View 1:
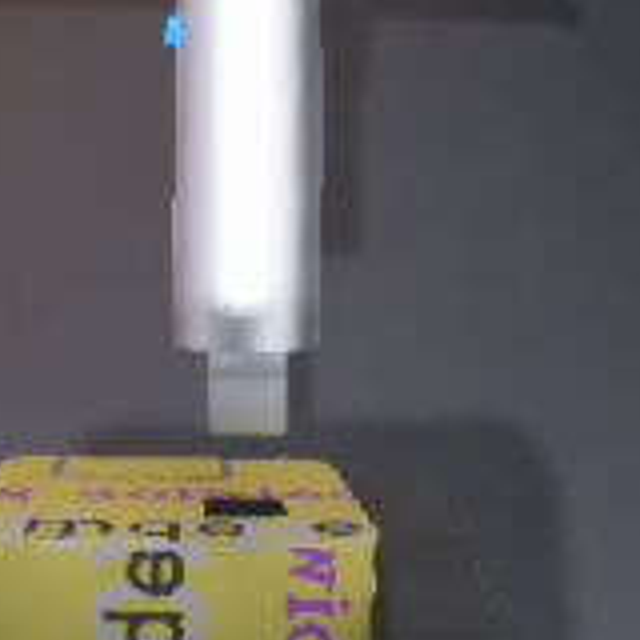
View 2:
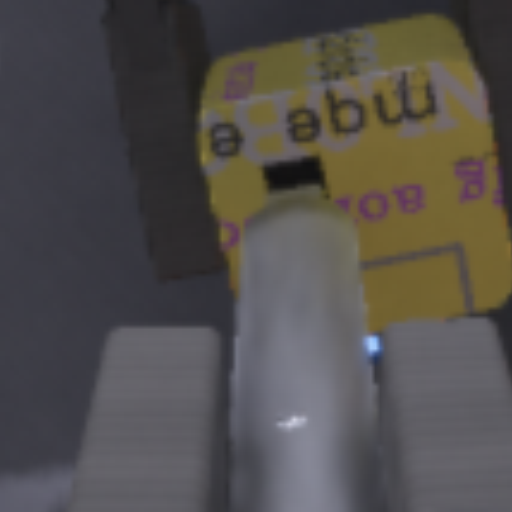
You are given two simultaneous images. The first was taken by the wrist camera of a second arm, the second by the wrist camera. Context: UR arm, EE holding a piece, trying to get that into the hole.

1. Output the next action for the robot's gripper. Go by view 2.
It's lined up and straight, so guide it straight in.
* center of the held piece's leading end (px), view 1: (244, 428)
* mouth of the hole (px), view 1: (244, 507)
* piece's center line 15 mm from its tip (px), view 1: (247, 215)
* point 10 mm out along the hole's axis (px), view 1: (247, 368)
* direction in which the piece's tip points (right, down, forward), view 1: [-0.01, 1.00, -0.06]
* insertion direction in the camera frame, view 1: [-0.01, 1.00, -0.06]
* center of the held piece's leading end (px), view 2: (298, 212)
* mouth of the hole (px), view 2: (296, 186)
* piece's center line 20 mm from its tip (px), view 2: (301, 313)
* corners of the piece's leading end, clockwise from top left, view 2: (265, 193), (320, 182), (331, 231), (276, 242)
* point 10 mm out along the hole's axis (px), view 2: (297, 229)
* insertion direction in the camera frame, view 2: [0.01, -0.22, 0.98]
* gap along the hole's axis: 0.0056 m
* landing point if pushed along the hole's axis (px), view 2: (297, 189)
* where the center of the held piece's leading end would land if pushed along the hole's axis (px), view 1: (243, 506)
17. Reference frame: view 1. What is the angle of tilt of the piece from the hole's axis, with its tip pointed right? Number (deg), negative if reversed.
0.0
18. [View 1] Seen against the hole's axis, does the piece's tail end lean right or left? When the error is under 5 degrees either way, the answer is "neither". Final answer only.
neither
